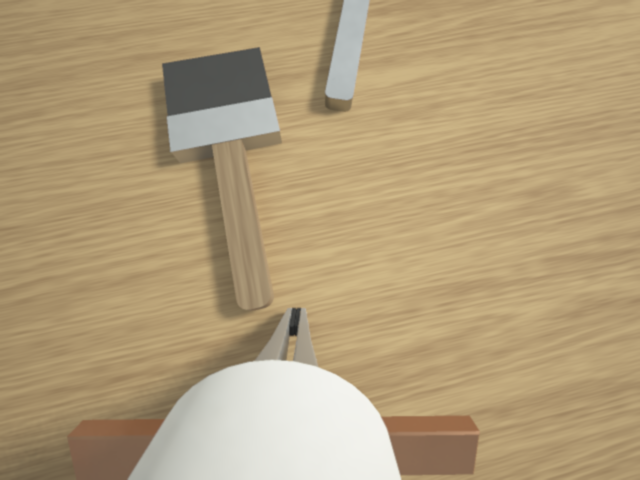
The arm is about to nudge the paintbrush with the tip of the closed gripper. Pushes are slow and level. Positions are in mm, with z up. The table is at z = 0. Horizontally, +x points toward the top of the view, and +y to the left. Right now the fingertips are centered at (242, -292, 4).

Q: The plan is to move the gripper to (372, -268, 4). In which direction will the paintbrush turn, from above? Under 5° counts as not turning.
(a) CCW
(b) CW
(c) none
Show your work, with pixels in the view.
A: The push goes from (296, 312) to (266, 112).
In the view, it goes mostly up.
The center of mass is at (227, 138).
The push's line passes right of the center of mass.
Pushing up, right of the center of mass, turns it counterclockwise.
Answer: a
